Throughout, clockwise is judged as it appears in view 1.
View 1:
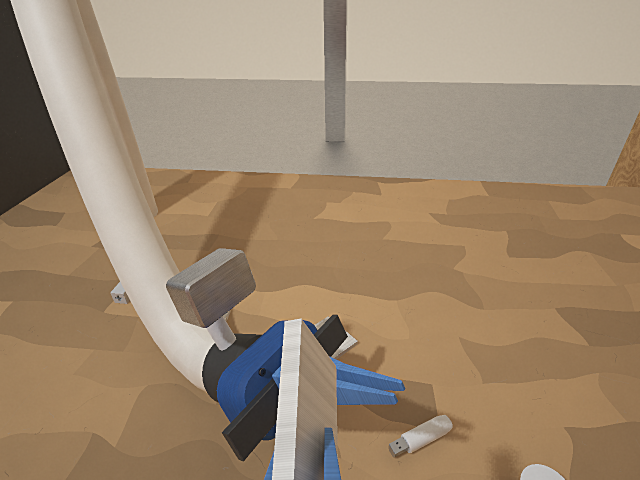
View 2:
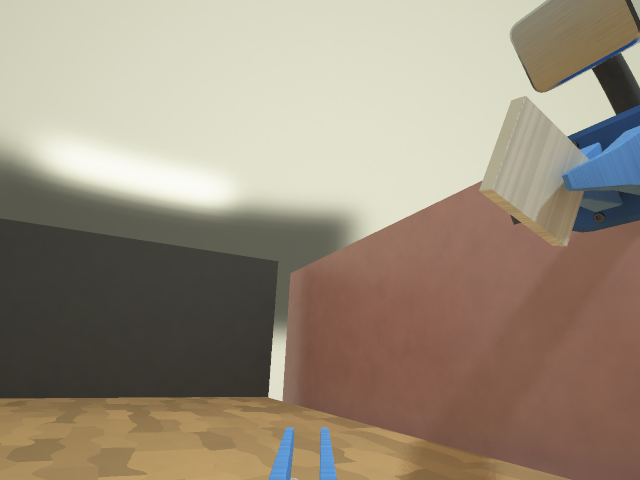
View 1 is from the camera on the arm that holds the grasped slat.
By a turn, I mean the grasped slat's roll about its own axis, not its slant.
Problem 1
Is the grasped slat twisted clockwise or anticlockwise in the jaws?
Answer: Anticlockwise
